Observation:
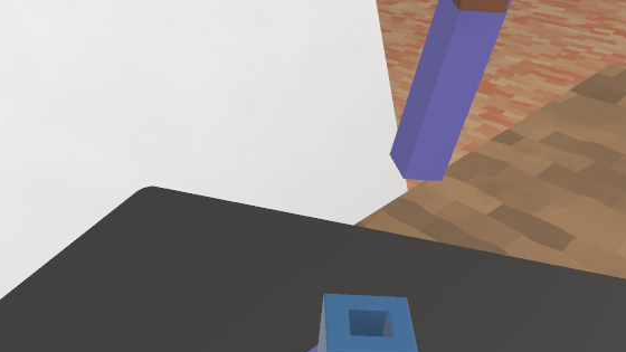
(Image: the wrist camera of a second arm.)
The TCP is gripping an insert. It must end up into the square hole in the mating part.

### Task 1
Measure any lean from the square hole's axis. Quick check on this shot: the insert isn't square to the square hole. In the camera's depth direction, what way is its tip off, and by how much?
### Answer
Away from the camera, 3°

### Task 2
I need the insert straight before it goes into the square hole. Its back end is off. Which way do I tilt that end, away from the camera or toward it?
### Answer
Away from the camera.

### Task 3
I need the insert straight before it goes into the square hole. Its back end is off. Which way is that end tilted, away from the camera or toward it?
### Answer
Toward the camera.

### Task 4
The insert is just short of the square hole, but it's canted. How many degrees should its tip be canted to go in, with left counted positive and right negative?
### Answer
-8°

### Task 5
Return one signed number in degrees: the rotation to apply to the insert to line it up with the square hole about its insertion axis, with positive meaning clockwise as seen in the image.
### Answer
14

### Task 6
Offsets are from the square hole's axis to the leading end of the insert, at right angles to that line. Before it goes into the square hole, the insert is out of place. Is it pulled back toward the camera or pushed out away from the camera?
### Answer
Pushed out

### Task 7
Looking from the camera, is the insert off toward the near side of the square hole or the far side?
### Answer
Far side

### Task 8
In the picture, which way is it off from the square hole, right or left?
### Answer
right

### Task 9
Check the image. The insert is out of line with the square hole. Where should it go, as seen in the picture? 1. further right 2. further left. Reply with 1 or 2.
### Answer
2
